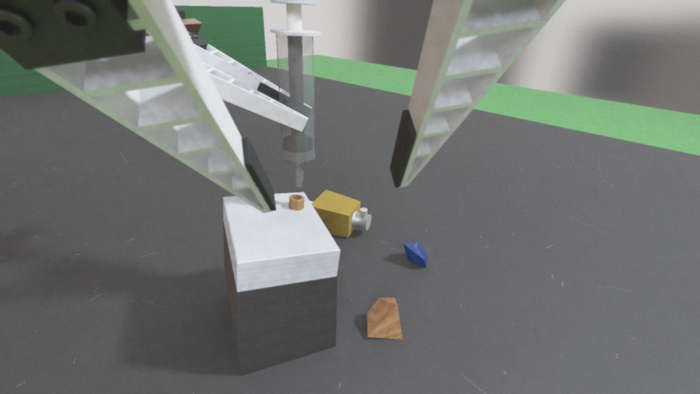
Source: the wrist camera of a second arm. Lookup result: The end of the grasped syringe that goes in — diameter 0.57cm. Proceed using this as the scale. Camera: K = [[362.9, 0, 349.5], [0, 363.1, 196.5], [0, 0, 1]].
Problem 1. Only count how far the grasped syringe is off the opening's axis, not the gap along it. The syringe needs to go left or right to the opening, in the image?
Left
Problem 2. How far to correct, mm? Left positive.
1.1 mm
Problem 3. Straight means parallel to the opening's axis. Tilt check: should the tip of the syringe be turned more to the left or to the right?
left
